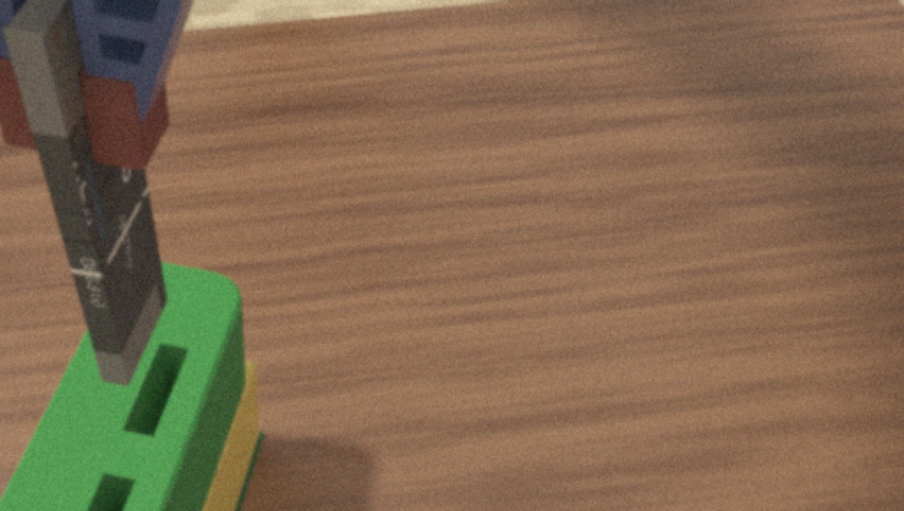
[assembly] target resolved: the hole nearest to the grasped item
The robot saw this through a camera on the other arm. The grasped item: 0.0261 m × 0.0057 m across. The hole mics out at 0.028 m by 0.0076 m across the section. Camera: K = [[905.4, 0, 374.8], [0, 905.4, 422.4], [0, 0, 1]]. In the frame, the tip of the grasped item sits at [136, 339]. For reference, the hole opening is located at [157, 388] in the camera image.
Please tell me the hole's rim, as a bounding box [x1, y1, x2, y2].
[122, 343, 189, 436]
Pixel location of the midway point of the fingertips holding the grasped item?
[89, 133]
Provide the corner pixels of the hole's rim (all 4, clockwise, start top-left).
[160, 343], [189, 348], [153, 436], [122, 430]
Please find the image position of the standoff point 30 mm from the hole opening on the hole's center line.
[141, 301]
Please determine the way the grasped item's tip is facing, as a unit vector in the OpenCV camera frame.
[-0.06, 0.61, 0.79]
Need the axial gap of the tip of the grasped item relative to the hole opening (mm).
24.5
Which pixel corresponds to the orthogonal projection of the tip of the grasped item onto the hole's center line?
[144, 319]
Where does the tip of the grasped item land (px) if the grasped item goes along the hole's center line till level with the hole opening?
[149, 408]
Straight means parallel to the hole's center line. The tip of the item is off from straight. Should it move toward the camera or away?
away
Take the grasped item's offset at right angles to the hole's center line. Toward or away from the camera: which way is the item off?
Toward the camera
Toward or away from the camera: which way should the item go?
Away from the camera
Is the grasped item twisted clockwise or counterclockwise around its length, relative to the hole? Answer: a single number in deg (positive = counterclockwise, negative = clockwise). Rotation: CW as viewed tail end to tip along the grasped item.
0.0
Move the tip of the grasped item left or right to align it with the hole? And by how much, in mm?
2.5 mm right
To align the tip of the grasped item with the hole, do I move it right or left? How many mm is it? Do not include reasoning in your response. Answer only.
2.5 mm right
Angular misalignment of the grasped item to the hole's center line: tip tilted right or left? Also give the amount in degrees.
1.1° right
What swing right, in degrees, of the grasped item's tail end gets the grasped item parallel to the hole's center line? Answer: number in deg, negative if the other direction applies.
1.1
